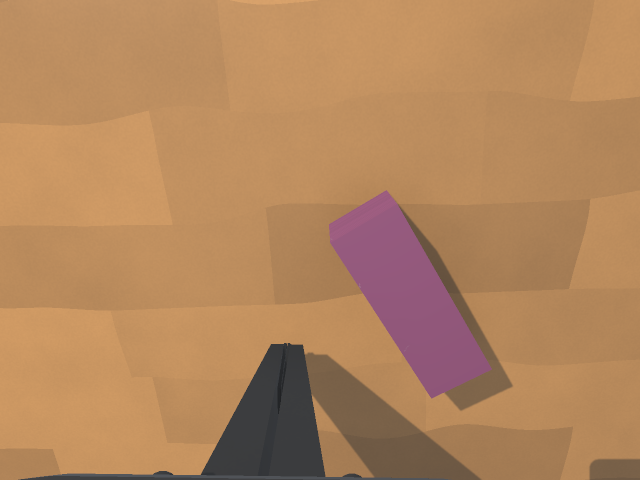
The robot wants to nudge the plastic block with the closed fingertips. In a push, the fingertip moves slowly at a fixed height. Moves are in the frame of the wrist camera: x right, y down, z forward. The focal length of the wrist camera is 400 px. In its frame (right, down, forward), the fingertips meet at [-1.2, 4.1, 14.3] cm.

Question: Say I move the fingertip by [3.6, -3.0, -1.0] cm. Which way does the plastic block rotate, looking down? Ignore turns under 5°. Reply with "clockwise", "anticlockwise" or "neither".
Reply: clockwise

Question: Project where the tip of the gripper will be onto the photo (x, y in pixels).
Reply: [393, 271]

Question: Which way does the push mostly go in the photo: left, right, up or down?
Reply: right

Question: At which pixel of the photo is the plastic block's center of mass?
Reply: [409, 295]

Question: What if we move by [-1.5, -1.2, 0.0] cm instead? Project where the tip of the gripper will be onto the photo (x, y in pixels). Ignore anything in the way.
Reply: [244, 322]
